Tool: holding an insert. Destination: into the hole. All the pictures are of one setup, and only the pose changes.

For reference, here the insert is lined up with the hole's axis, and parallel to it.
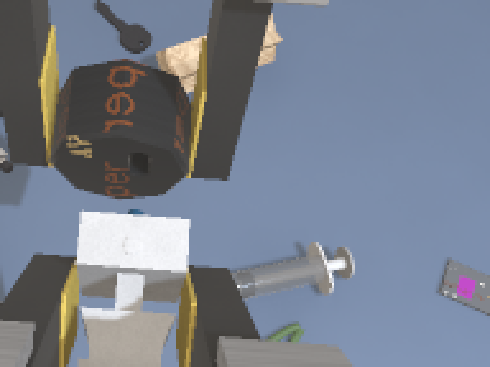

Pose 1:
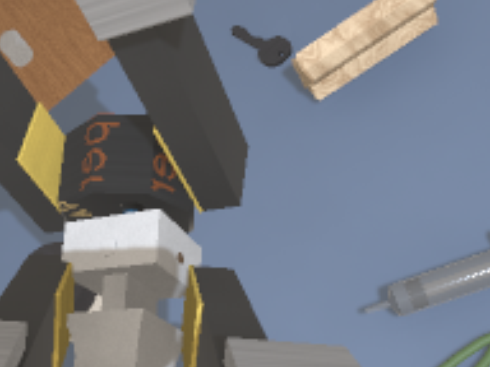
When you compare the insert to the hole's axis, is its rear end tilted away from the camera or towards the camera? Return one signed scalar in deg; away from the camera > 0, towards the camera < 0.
0
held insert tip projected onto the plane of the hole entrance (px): [137, 211]
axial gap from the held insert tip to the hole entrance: 1.8 mm

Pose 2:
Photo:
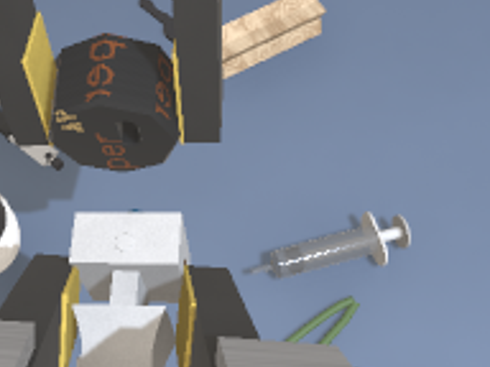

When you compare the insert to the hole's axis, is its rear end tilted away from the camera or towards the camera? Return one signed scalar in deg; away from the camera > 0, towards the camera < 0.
-3
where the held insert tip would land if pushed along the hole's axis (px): [144, 130]
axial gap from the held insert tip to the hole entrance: 29.4 mm

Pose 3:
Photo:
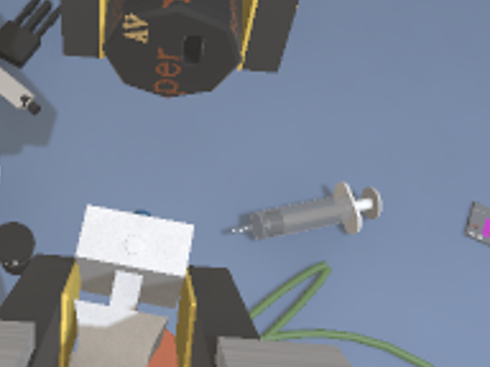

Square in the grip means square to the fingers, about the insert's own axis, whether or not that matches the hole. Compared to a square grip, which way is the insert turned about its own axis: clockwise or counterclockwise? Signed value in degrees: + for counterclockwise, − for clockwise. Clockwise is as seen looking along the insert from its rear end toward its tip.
0

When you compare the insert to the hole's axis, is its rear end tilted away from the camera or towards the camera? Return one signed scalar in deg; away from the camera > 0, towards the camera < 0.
-1
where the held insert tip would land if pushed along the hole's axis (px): [153, 69]
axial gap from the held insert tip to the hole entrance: 51.3 mm

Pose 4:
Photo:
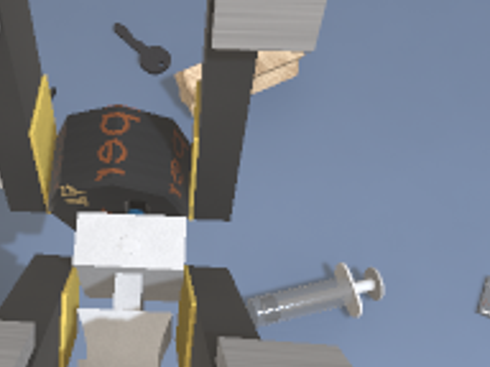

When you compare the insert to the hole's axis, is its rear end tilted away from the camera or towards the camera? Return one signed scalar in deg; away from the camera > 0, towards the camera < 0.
0
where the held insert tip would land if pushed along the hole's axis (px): [136, 210]
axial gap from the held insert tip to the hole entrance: 2.3 mm

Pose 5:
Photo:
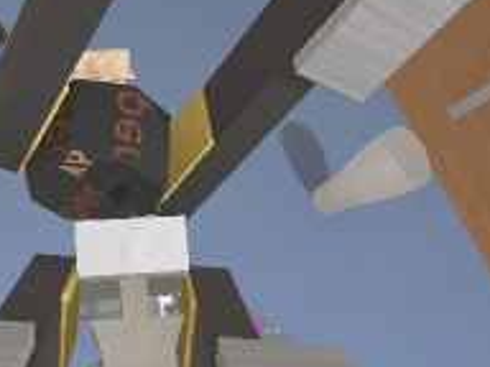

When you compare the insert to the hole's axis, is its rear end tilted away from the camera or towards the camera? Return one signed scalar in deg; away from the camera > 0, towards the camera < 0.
7
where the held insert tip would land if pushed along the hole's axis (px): [128, 196]
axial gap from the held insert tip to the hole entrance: 6.5 mm

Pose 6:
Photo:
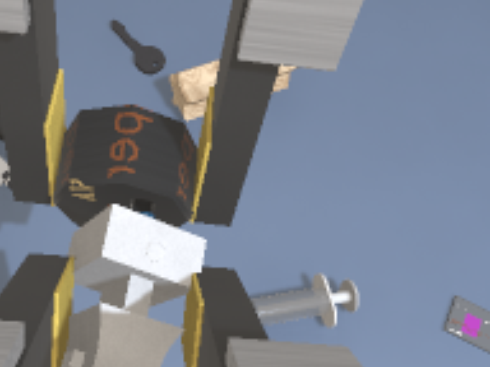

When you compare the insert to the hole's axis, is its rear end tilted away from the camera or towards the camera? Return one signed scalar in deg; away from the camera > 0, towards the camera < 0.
0
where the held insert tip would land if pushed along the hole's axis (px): [142, 205]
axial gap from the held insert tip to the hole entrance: 4.2 mm
